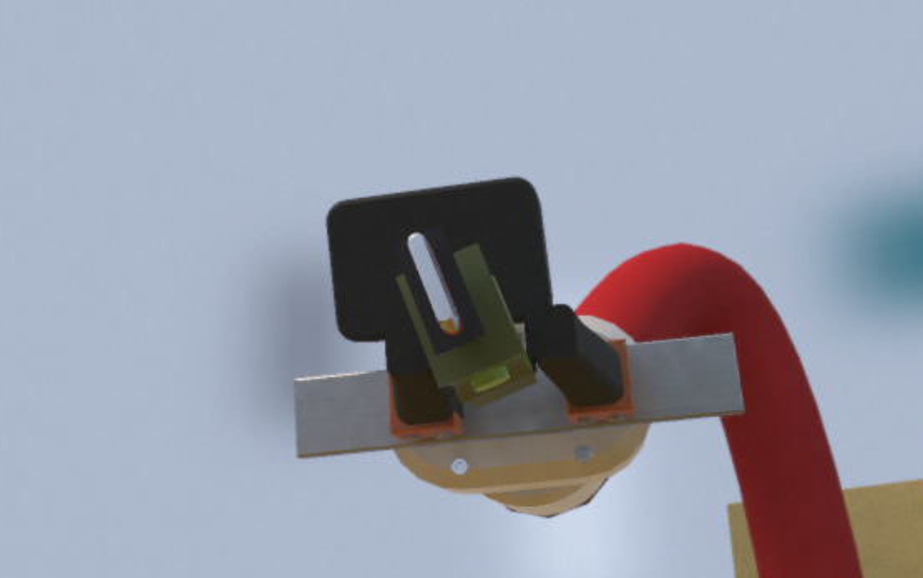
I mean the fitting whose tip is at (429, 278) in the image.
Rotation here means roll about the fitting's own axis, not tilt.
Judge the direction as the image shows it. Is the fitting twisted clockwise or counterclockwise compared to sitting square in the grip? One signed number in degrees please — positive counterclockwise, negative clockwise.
+17

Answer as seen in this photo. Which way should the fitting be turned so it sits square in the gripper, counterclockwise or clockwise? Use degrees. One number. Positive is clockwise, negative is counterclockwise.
+17
